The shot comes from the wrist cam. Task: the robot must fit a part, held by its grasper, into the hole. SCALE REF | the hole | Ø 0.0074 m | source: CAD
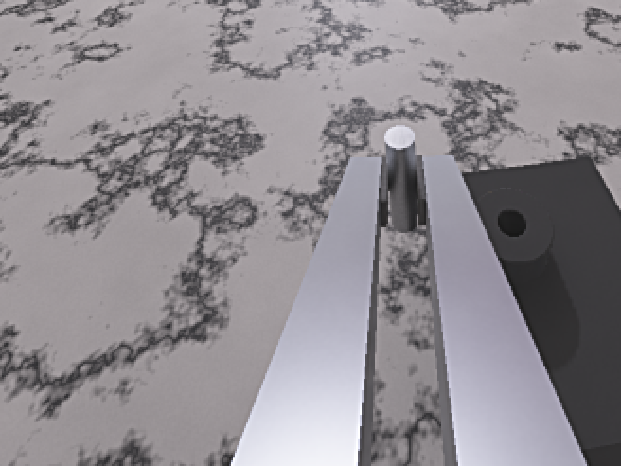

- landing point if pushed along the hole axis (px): x=405, y=236

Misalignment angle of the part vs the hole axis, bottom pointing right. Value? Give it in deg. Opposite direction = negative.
1
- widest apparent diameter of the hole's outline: 30 px
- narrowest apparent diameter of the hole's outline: 25 px

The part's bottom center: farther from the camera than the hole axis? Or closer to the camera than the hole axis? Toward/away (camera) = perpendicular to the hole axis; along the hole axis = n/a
closer

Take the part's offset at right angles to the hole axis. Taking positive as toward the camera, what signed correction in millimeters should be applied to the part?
-7.6 mm
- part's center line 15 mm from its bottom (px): x=402, y=179
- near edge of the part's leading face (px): x=402, y=232
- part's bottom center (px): x=404, y=221

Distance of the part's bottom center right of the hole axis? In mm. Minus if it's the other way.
-26.7

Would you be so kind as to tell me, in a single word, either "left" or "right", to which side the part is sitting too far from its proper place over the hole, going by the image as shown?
left
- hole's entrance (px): x=512, y=222
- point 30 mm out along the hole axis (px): x=525, y=143

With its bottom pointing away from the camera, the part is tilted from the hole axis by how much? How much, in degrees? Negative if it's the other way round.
-2

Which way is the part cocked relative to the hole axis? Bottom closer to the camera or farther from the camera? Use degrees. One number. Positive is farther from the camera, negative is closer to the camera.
-2
